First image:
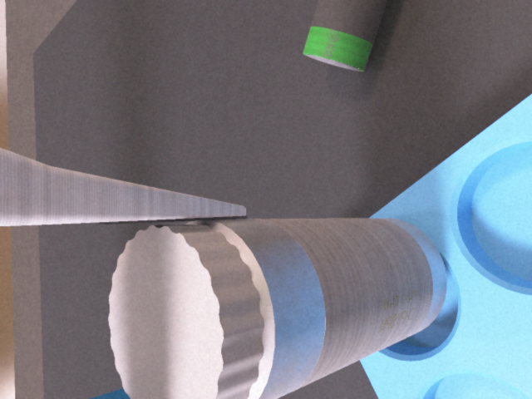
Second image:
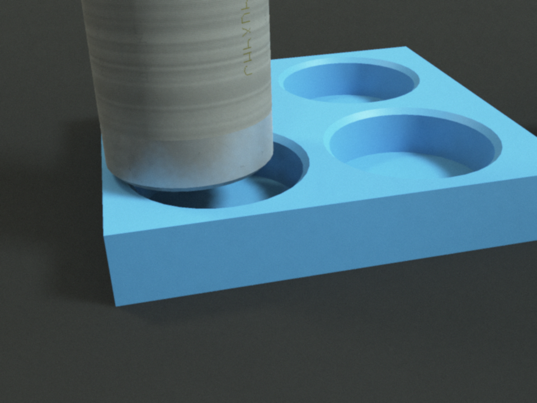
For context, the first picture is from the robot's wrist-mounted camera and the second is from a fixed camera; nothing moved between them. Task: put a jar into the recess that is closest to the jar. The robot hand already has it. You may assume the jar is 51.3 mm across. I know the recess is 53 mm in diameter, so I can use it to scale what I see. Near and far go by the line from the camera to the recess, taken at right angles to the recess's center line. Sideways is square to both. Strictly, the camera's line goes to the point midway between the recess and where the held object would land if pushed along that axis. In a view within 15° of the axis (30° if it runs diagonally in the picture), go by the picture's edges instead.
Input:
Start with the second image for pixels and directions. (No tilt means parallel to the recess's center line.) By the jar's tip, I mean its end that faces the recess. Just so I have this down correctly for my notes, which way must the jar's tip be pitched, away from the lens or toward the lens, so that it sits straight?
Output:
Away

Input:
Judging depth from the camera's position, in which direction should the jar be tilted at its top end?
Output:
Toward the camera's position

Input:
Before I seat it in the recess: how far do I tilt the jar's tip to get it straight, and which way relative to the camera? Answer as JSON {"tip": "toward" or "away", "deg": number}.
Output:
{"tip": "away", "deg": 3}

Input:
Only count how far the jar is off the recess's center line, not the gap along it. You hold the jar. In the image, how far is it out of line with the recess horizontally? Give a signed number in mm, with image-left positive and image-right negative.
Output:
+8.1 mm

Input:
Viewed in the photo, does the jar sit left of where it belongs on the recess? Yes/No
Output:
Yes

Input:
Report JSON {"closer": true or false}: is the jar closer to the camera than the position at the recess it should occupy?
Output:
{"closer": false}

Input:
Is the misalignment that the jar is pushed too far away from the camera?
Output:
Yes

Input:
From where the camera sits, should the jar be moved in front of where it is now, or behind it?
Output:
in front
